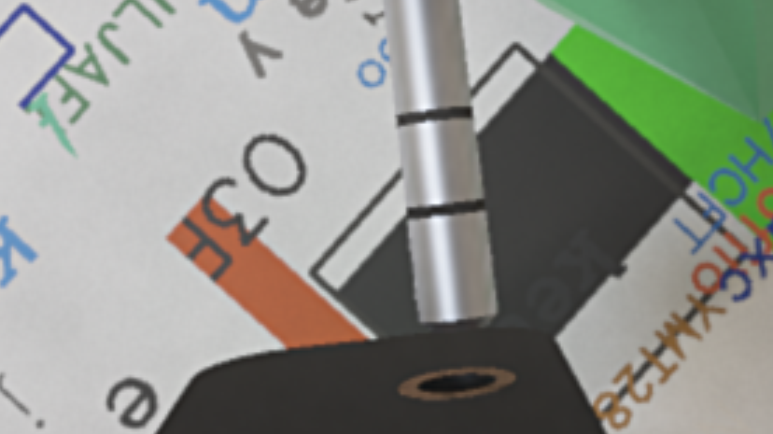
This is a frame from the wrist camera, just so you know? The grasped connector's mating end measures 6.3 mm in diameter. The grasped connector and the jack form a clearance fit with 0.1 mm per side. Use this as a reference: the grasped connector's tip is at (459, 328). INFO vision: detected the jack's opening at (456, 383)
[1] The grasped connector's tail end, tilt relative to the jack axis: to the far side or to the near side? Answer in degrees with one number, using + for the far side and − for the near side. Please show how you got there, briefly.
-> If it were straight, the grasped connector would be seen about 79° from end-on
It's seen about 85° from end-on
Its tail end leans 85 - 79 = 6° to the far side, so its tip points to the near side
=> 6
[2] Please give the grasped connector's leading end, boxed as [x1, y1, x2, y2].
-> [432, 324, 487, 332]
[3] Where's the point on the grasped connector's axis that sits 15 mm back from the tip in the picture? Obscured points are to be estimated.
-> (437, 141)
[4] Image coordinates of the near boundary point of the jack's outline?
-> (457, 393)
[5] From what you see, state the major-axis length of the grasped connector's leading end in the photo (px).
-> 55
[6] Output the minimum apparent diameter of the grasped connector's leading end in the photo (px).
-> 5
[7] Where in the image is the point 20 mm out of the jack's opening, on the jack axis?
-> (431, 136)
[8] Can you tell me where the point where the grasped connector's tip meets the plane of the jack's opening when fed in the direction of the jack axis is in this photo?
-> (465, 385)
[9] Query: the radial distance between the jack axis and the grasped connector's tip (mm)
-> 1.2
